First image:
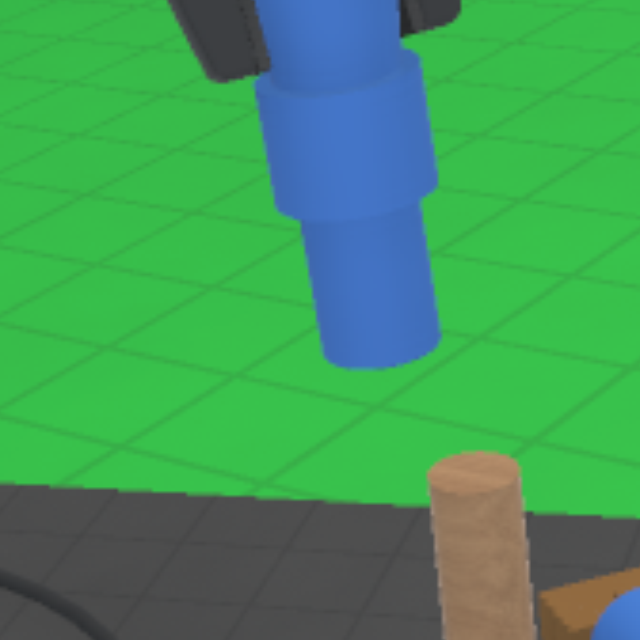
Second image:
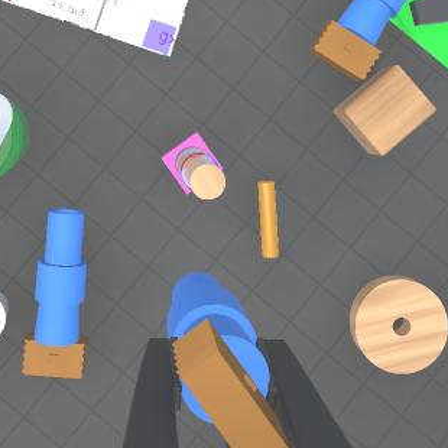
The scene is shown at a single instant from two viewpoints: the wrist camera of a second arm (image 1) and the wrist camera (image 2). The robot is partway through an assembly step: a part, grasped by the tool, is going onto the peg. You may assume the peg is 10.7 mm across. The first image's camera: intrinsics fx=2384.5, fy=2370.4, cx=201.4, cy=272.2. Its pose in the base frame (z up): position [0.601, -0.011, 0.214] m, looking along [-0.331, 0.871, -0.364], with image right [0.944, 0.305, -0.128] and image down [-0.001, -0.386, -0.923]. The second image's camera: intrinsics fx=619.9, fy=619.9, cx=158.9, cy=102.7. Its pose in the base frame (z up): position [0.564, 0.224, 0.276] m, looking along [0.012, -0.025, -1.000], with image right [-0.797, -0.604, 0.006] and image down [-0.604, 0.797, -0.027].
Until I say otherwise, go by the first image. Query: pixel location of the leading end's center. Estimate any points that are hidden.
(382, 346)

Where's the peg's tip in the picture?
(473, 472)

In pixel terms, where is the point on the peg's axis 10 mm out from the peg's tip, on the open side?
(466, 394)

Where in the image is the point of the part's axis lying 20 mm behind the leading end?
(358, 201)

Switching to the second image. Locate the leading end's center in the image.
(197, 297)

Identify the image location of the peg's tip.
(207, 182)

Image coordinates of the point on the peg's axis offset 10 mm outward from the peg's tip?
(210, 185)

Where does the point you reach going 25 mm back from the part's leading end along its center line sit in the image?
(207, 328)

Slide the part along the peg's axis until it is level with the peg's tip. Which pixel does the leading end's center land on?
(196, 294)

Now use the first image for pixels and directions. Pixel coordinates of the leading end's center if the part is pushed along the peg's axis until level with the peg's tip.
(384, 365)

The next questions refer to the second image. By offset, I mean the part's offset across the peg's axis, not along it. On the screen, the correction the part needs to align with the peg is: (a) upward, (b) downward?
(a) upward

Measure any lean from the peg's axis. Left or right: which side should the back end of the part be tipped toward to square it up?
Left

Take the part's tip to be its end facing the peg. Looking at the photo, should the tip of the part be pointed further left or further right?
It should be pointed further right.

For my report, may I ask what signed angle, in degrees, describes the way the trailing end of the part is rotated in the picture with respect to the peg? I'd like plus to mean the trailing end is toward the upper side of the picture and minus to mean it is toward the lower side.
-2°

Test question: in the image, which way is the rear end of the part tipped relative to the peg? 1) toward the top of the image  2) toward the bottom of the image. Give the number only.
2

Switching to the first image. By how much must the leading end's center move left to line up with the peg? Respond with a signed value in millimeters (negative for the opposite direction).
-9.4
